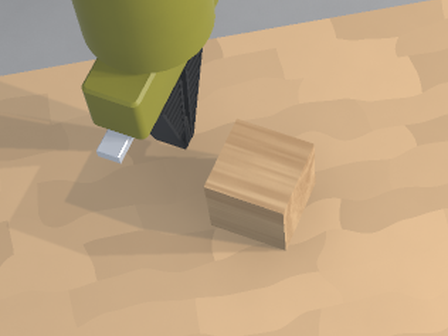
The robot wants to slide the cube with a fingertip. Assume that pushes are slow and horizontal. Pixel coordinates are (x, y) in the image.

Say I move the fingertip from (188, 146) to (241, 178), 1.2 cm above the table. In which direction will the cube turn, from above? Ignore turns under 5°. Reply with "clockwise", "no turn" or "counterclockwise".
no turn
